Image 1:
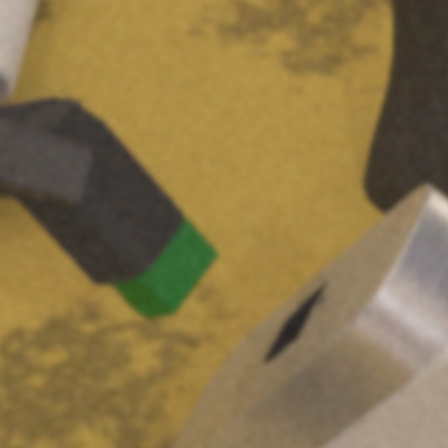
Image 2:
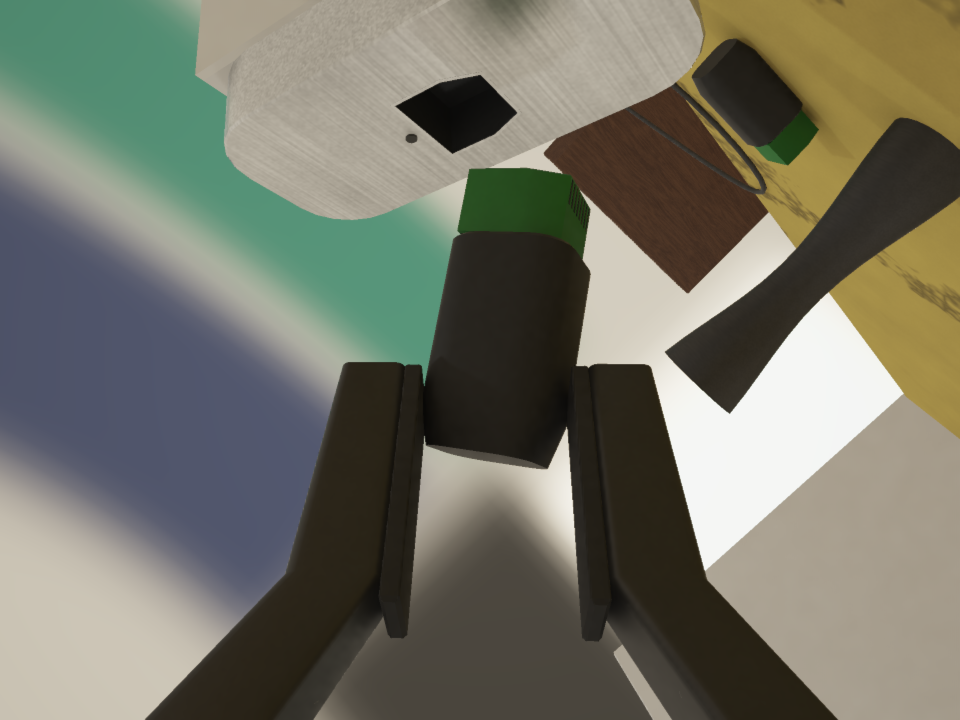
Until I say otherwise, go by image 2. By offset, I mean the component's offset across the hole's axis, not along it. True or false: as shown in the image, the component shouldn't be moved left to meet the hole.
False
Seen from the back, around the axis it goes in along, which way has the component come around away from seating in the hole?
Clockwise
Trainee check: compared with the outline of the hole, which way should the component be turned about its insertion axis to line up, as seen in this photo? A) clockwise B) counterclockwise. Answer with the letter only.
B
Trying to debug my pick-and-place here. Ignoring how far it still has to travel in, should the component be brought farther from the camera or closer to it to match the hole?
Farther
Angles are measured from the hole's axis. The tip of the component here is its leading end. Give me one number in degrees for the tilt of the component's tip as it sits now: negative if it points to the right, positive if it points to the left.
-14.4°
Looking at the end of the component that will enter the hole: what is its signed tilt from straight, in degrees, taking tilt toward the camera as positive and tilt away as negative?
8.7°
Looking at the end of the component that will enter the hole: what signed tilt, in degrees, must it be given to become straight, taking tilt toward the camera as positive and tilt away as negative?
-8.7°
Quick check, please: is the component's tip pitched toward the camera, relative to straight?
Yes
